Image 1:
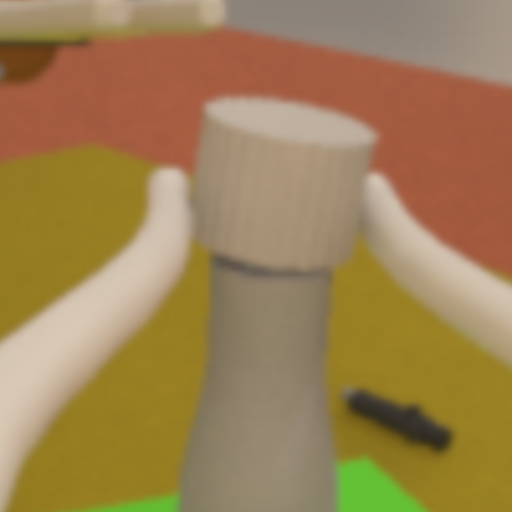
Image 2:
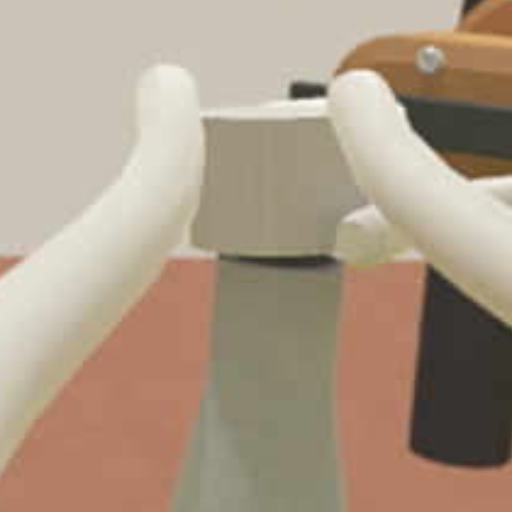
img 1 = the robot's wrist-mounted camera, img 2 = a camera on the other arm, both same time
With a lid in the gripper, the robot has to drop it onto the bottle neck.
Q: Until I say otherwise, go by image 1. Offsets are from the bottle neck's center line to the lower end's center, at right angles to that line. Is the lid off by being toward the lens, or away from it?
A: Away from the lens, 1.6 mm.
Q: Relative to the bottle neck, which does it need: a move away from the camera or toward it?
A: toward
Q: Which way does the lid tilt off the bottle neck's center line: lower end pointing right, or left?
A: left
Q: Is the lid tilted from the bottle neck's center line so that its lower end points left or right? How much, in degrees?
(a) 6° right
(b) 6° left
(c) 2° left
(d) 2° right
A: b
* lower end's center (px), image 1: [269, 239]
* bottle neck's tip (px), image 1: [272, 257]
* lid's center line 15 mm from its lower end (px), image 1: [288, 132]
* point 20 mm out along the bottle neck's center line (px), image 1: [280, 112]
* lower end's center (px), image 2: [280, 242]
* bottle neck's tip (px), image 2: [281, 256]
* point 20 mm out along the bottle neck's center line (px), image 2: [294, 100]
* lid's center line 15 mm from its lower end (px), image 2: [277, 124]
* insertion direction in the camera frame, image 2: [-0.08, 0.99, 0.12]
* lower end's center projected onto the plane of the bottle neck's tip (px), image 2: [278, 258]
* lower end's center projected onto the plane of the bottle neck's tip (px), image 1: [269, 253]
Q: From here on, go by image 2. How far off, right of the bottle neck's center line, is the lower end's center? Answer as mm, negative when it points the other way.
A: -0.3
